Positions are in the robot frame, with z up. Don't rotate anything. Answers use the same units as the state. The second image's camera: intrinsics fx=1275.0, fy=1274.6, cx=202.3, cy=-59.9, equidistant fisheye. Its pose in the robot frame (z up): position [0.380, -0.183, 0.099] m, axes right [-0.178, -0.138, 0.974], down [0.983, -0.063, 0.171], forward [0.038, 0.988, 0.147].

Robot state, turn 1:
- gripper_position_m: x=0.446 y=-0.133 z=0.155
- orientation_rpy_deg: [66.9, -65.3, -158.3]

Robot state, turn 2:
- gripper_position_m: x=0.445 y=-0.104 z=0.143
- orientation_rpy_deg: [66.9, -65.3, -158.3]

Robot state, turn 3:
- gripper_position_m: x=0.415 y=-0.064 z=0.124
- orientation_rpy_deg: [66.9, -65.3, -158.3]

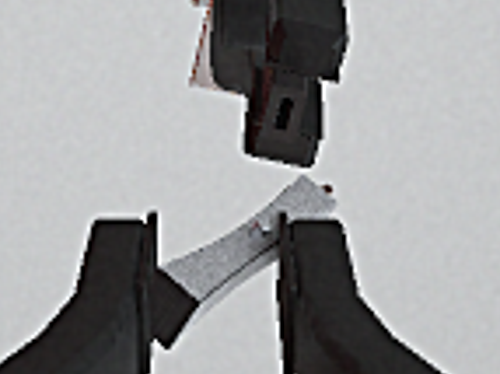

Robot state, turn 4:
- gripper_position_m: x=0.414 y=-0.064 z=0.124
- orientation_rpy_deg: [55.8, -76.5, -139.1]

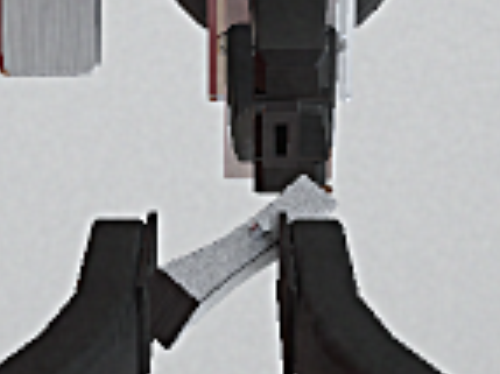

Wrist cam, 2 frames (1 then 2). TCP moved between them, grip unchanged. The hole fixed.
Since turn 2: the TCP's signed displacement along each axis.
x=-0.031 y=0.040 z=-0.019

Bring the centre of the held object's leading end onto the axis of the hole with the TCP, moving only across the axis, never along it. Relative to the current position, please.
x=0.001 y=0.001 z=-0.004
